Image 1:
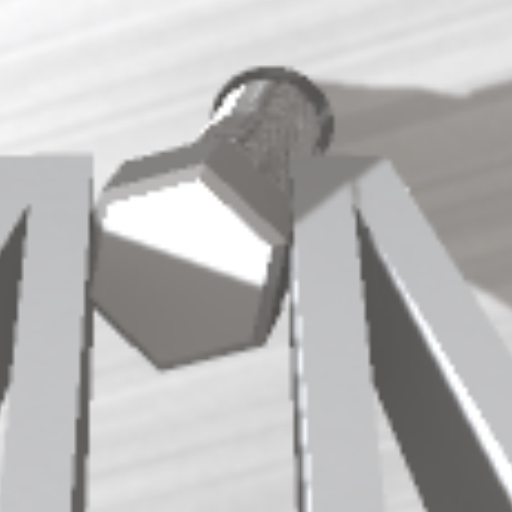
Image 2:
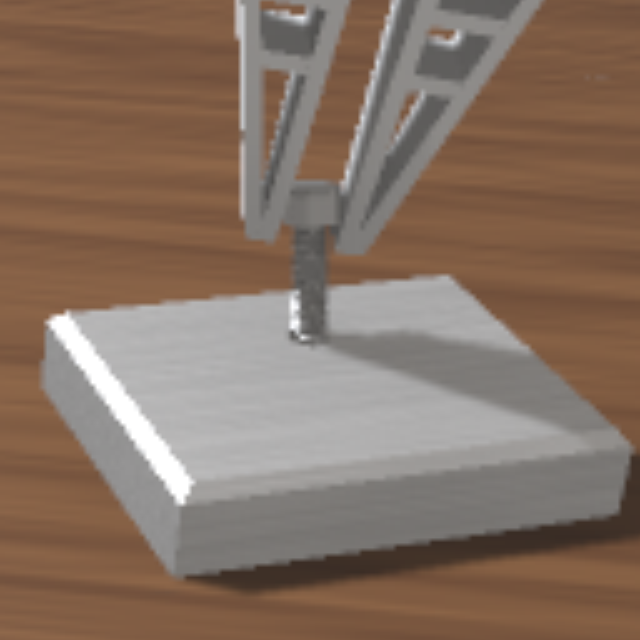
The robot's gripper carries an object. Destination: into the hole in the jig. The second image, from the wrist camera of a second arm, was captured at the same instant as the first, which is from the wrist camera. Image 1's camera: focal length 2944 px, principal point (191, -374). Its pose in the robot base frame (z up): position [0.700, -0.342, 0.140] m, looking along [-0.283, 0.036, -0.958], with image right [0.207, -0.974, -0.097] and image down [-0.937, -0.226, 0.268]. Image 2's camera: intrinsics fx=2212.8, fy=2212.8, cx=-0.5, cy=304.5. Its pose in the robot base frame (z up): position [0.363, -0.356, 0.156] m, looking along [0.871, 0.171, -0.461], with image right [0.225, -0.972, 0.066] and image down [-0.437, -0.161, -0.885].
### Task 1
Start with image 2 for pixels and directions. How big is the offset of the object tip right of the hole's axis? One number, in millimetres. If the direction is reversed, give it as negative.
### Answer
0.0
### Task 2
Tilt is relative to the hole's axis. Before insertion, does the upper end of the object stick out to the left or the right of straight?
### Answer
left
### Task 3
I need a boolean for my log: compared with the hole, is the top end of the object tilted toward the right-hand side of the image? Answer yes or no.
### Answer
no
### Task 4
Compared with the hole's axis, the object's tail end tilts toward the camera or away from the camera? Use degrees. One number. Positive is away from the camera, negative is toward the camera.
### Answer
8
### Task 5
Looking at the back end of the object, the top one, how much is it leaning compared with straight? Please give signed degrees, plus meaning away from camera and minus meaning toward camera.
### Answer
+8°
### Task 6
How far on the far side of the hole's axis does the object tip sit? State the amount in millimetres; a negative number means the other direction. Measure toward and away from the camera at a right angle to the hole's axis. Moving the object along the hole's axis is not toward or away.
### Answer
0.0
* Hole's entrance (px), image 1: (272, 122)
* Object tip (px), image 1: (270, 127)
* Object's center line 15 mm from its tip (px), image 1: (209, 225)
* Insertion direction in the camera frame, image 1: [0.10, -0.27, 0.96]
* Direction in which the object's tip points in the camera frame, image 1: [0.20, -0.11, 0.97]
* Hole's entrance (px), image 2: (308, 336)
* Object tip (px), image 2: (309, 332)
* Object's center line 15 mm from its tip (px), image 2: (310, 229)
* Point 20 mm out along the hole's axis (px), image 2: (328, 206)
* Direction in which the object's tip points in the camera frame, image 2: [0.04, 0.95, 0.31]
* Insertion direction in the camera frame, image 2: [-0.07, 0.88, 0.46]
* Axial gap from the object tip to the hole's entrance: 0.6 mm
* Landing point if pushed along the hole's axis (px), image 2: (308, 336)
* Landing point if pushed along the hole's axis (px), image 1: (271, 122)
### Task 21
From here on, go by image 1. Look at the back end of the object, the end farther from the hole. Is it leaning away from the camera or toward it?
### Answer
Toward it
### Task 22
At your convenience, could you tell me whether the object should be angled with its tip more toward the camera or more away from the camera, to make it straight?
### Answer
Toward
